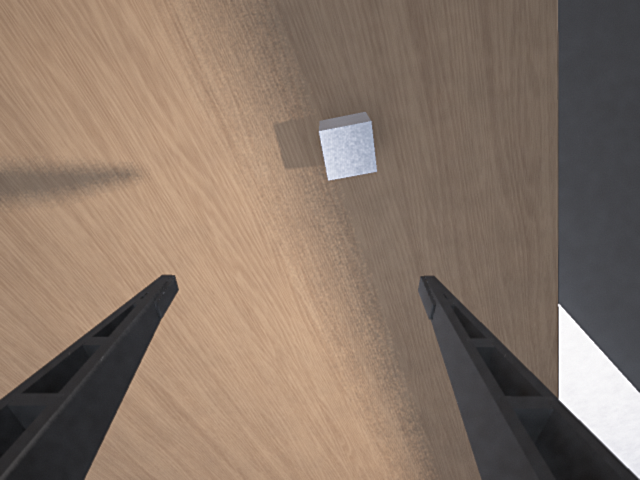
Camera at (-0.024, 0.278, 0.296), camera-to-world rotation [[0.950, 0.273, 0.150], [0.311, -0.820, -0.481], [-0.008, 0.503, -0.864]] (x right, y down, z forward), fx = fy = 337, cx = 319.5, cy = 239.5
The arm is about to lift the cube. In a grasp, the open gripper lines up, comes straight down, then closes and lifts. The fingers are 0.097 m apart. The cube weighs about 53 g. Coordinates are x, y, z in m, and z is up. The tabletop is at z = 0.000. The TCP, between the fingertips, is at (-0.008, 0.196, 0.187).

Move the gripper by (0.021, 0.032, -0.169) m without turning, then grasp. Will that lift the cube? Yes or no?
Yes

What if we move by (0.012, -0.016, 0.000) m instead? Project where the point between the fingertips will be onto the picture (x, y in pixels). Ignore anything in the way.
(313, 318)

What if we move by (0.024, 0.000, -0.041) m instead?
(347, 246)

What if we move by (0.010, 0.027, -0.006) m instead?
(344, 224)

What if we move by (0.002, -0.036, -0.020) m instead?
(284, 312)

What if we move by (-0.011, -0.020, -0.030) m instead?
(270, 270)

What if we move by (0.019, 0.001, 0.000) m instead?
(342, 293)

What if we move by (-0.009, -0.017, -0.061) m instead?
(280, 236)

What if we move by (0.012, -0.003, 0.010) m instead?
(322, 311)
